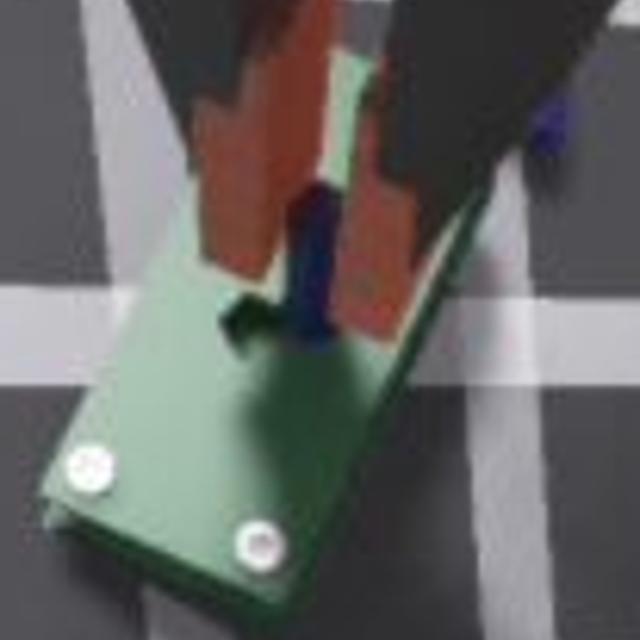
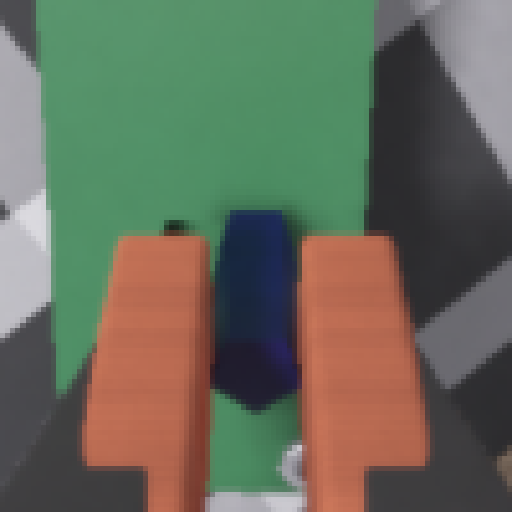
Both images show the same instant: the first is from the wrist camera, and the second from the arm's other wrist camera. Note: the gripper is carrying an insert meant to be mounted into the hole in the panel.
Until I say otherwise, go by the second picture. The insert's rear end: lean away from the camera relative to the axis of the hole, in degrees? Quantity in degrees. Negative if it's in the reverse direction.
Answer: 0
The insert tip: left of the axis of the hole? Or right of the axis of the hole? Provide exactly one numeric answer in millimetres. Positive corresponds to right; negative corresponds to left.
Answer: 7
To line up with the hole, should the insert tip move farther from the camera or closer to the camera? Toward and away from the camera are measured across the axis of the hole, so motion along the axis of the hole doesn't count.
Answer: Farther
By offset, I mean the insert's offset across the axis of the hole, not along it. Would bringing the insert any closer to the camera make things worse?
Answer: Yes
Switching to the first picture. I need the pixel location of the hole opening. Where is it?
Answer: (255, 326)
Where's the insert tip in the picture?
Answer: (313, 316)
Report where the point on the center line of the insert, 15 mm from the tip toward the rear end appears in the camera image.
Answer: (319, 260)
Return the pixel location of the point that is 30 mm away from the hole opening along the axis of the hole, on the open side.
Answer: (252, 204)
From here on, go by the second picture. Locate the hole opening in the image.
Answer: (194, 255)
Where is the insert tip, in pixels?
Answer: (256, 238)
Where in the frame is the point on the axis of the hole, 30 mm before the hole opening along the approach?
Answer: (171, 413)
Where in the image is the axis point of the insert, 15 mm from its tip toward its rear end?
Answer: (256, 310)
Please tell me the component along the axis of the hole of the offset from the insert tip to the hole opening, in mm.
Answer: 2
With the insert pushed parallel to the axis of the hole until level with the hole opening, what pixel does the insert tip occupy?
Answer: (256, 228)
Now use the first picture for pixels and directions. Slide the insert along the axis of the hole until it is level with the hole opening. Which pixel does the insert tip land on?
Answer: (313, 324)
